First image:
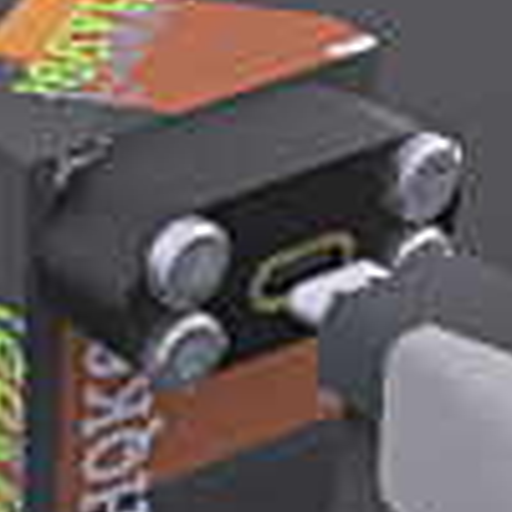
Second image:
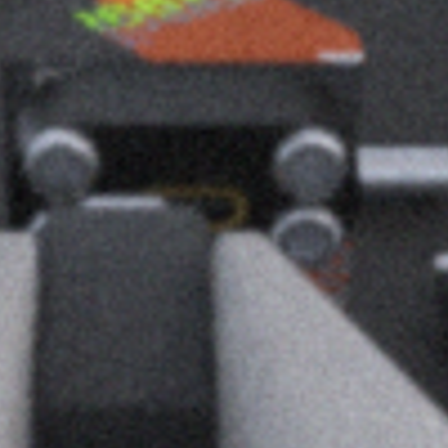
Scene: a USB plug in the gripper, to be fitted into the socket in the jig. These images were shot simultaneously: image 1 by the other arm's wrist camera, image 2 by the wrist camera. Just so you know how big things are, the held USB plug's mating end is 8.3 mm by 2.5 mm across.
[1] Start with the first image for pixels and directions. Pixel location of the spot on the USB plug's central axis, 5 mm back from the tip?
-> (371, 309)
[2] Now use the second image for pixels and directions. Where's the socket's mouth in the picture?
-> (192, 209)
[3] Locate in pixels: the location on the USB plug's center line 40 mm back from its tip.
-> (124, 434)
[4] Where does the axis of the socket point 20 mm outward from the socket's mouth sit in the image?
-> (199, 312)
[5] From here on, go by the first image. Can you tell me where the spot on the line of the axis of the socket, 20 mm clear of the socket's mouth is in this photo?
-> (463, 372)
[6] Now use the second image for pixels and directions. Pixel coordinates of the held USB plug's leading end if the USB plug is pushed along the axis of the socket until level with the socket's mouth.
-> (124, 157)
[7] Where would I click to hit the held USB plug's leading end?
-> (124, 210)
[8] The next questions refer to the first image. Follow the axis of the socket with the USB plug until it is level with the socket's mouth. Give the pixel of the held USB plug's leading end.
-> (242, 232)
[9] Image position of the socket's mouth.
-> (303, 271)
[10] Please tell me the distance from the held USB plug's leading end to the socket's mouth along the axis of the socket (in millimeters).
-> 11 mm
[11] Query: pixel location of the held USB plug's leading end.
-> (330, 287)
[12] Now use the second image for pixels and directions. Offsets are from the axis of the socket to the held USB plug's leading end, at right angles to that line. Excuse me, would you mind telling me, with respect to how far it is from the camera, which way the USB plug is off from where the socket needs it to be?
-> Too near the camera
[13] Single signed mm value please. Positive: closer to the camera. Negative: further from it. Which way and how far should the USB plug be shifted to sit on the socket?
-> -6
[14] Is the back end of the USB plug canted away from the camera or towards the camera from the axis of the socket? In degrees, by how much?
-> Towards, 3°
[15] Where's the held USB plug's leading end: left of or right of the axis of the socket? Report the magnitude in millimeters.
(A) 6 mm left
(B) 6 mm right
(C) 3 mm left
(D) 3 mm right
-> A
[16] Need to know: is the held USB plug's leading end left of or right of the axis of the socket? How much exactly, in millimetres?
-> Left, 6 mm
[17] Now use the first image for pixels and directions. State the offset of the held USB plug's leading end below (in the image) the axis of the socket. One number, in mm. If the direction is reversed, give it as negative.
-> 0
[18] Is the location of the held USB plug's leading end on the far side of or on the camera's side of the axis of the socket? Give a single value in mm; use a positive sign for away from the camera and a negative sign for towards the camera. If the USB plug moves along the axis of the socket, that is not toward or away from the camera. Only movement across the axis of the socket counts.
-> -9
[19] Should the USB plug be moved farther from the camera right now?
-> Yes
